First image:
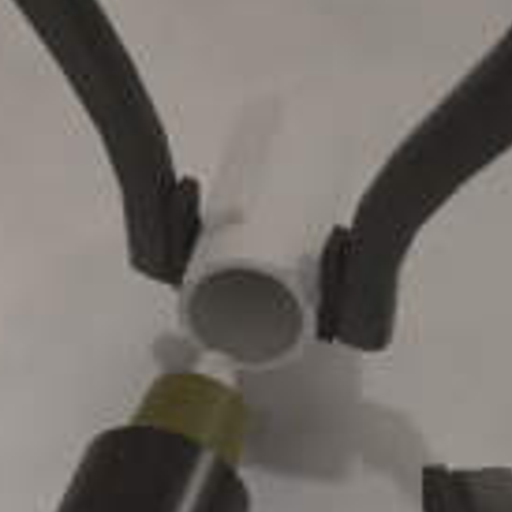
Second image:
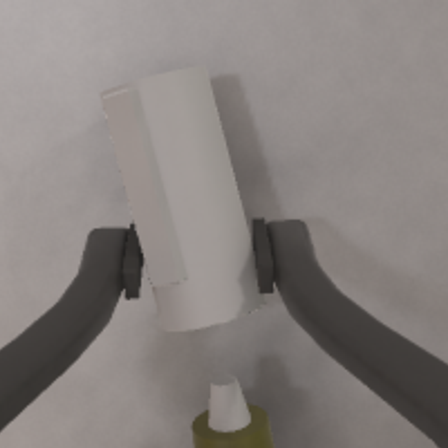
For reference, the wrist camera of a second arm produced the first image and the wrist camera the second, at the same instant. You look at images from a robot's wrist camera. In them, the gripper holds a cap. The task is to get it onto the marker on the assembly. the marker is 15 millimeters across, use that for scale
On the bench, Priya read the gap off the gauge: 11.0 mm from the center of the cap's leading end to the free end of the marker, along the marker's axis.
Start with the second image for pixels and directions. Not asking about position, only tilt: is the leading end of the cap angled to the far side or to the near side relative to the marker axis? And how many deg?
10° to the near side

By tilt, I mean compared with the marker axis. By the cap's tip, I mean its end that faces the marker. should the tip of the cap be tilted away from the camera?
yes

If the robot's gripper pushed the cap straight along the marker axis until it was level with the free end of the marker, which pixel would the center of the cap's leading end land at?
(223,373)

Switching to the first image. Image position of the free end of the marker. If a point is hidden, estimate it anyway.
(219,364)

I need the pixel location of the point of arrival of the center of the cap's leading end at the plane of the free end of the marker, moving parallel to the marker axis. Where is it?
(218,377)

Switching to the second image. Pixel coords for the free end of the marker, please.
(223,380)

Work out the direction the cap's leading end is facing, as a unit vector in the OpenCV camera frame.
[0.25, 0.96, 0.08]

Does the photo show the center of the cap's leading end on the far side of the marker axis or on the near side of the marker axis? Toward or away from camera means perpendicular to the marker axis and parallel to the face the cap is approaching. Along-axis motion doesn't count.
Far side

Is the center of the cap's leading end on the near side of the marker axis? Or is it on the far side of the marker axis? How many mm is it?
3 mm to the far side

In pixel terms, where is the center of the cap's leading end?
(214,315)

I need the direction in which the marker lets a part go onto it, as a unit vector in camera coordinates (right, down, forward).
[0.14, 0.96, 0.25]

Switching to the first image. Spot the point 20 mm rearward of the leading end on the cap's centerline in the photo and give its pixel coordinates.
(269,232)

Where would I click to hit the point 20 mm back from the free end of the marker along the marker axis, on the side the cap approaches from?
(265,257)

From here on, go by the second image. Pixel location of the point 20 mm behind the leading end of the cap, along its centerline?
(185,202)

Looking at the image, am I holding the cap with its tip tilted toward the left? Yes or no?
No

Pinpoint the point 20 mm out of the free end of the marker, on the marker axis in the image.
(207,270)

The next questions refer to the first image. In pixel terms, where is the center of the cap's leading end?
(244,317)

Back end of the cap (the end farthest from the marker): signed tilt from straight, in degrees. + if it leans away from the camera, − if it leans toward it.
11°
